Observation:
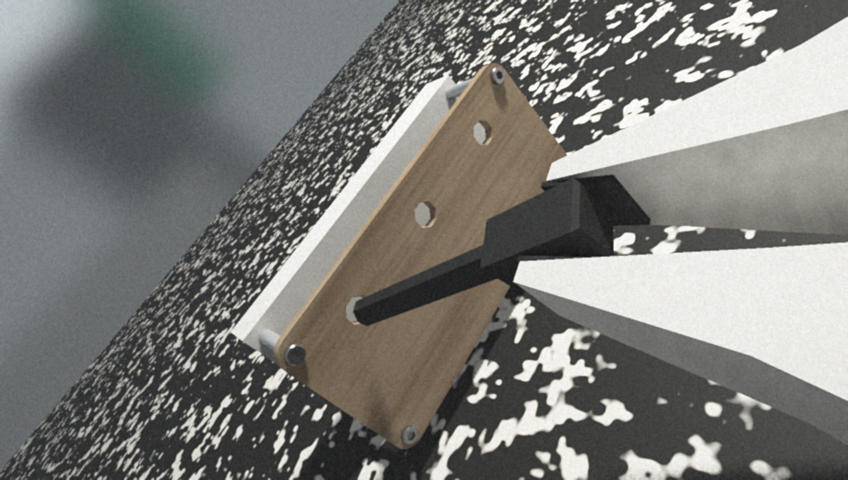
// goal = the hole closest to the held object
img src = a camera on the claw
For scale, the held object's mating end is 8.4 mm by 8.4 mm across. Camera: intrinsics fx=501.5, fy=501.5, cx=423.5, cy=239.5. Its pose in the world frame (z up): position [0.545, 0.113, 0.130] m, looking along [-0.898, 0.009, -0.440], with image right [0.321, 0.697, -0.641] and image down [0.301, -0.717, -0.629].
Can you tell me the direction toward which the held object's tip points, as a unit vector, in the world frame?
[-0.75, -0.66, -0.12]

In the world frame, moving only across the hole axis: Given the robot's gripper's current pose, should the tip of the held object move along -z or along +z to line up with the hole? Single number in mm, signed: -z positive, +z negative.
1.3

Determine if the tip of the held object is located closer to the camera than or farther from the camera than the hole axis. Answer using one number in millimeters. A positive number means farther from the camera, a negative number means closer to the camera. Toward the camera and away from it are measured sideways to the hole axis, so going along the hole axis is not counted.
-1.4

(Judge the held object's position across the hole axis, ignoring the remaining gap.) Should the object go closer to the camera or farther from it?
Farther

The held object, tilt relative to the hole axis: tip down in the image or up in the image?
down

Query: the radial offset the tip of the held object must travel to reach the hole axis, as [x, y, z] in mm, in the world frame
[-0.1, 0.3, -1.3]

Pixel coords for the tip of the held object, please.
(365, 311)

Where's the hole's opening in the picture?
(358, 309)

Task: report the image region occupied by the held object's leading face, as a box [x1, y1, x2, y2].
[353, 298, 377, 325]

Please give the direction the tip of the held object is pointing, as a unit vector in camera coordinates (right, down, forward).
[-0.62, 0.32, 0.72]

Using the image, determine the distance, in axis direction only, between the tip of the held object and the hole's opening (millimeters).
7.3 mm

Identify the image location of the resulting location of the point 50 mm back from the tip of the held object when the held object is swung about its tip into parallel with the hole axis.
(466, 343)

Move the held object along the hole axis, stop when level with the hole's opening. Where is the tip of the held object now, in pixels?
(355, 308)
